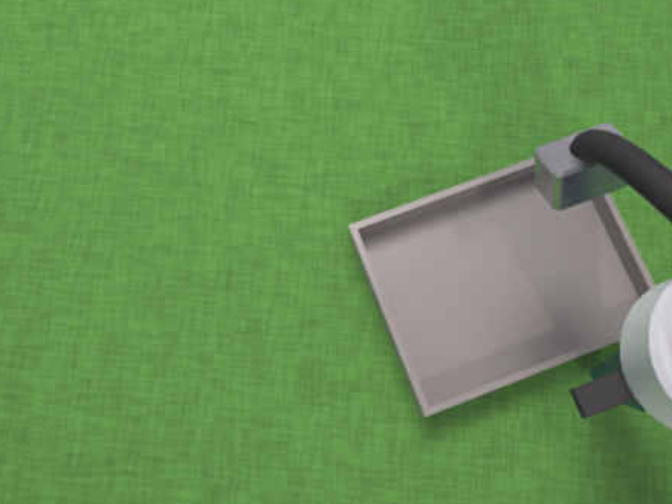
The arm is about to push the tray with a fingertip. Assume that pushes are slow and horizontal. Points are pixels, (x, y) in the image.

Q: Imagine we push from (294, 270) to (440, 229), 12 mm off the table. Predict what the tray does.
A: It slides, and turns clockwise by about 15° (seen from above).

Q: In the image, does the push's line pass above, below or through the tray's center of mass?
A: Above it

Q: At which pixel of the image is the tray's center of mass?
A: (502, 277)

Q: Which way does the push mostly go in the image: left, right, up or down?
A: right
